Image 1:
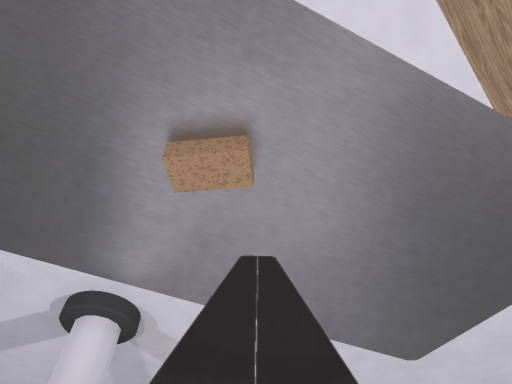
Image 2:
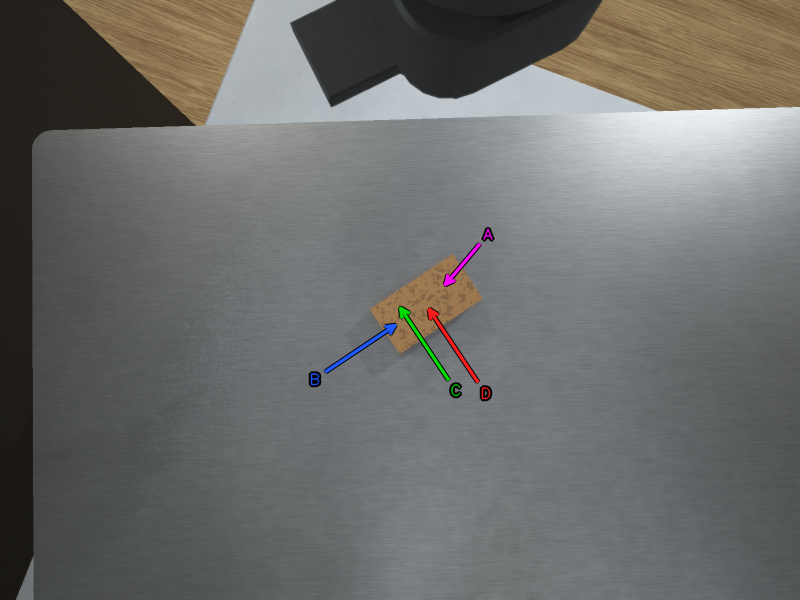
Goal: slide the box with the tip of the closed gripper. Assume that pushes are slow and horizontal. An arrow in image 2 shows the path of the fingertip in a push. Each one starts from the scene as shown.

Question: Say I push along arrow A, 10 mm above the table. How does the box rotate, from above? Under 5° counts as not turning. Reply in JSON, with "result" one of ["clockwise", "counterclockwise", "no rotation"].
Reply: {"result": "no rotation"}

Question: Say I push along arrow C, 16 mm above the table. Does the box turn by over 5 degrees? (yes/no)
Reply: yes

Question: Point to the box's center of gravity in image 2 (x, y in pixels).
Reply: (425, 304)
